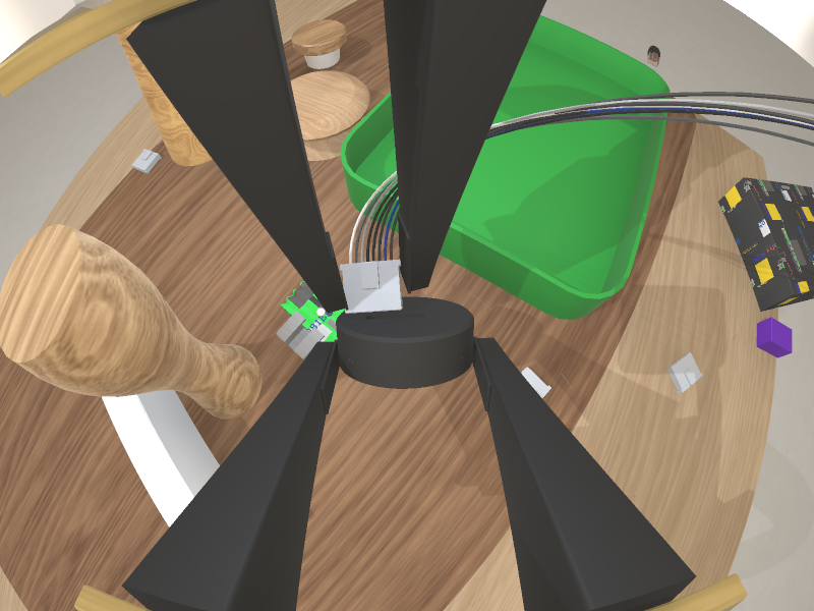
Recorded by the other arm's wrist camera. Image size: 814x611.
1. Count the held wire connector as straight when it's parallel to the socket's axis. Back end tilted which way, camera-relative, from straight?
Away from the camera.
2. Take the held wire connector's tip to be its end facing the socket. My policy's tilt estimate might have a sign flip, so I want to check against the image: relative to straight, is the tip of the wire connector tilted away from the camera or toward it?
The tip is tilted toward the camera.
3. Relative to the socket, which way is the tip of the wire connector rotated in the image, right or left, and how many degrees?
Right, 2 degrees
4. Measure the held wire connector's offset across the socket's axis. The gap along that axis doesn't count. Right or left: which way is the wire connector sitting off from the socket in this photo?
left
